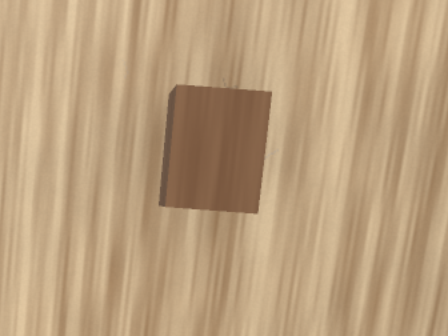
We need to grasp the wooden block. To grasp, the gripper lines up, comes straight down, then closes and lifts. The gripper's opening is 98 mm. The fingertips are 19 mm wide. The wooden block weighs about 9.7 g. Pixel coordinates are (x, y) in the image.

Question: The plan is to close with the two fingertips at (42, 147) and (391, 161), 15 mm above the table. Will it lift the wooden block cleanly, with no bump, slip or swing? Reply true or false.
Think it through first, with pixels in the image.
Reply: Way in: clear.
The fingers overlap it by 4 mm from their tips.
Width at the pads: 25 mm
Once gripped, the pads press on it head-on.
Weight: about 9.7 g
Center of mass: (211, 152), 1 mm horizontally from the middle of where it's gripped
The pads can hold that.
Answer: true
